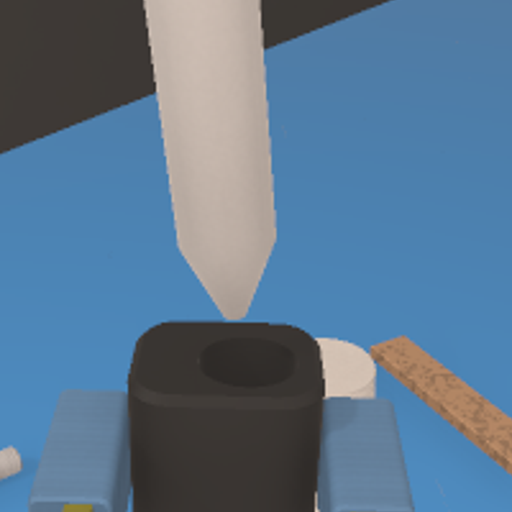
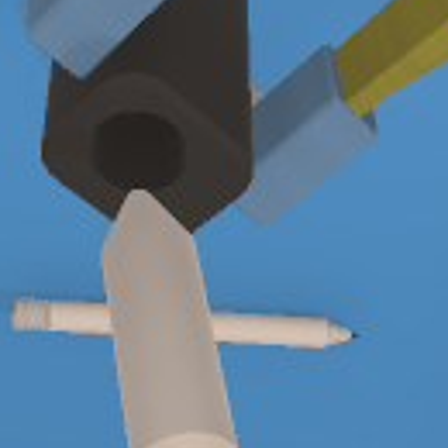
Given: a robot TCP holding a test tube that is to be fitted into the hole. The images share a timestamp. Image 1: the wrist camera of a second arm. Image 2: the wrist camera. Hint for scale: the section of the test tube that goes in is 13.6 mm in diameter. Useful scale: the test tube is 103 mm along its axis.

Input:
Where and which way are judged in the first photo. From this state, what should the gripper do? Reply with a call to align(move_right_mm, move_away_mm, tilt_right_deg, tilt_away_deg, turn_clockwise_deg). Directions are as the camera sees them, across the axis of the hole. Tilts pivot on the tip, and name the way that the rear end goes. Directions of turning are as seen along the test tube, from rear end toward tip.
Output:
align(2.1, -1.9, 6, 6, 0)
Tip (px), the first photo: [234, 313]
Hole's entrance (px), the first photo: [247, 361]
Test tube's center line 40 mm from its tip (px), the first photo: [205, 34]
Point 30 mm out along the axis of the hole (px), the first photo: [254, 162]
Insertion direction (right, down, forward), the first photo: [-0.02, 0.87, 0.49]
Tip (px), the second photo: [138, 198]
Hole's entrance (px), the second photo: [138, 153]
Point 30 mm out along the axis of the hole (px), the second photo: [131, 295]
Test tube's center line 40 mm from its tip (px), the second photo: [175, 402]
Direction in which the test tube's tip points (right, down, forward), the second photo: [-0.18, -0.80, 0.57]
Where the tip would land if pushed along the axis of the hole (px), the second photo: [140, 168]
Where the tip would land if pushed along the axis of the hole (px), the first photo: [233, 354]
